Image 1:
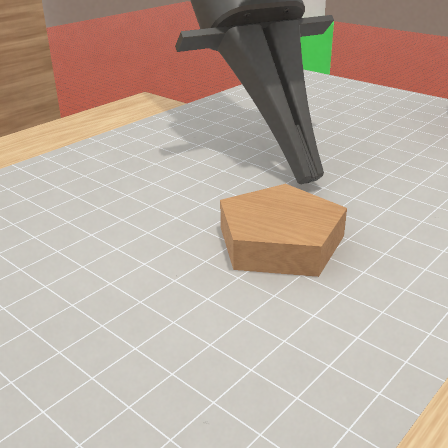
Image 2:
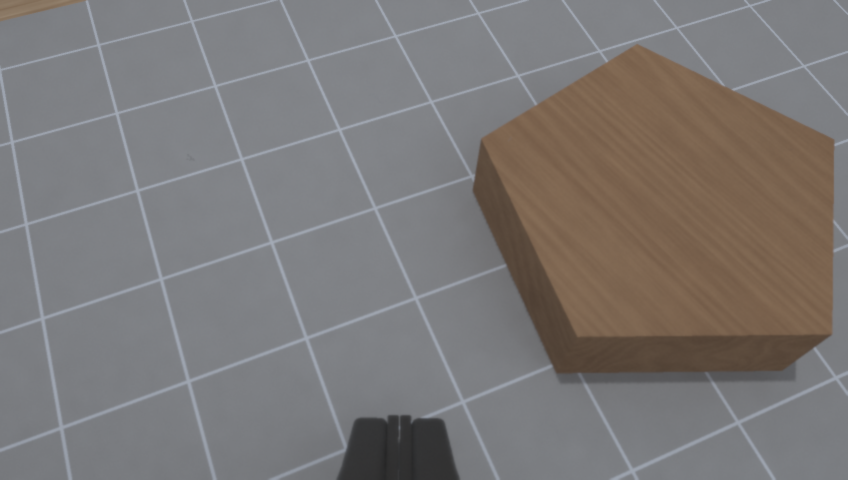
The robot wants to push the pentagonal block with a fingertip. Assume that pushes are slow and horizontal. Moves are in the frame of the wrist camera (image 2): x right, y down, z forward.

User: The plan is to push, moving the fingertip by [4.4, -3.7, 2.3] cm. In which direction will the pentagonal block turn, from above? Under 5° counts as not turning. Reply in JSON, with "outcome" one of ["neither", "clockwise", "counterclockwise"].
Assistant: {"outcome": "neither"}
